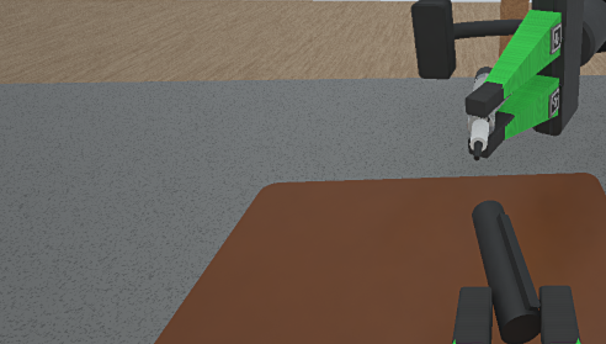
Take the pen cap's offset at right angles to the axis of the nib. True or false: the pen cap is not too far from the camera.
False

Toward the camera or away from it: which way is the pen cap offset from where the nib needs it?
Away

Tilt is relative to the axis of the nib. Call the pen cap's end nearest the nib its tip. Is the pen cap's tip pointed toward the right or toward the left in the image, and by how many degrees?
Toward the left, 14°

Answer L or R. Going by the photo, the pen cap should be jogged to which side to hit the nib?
L
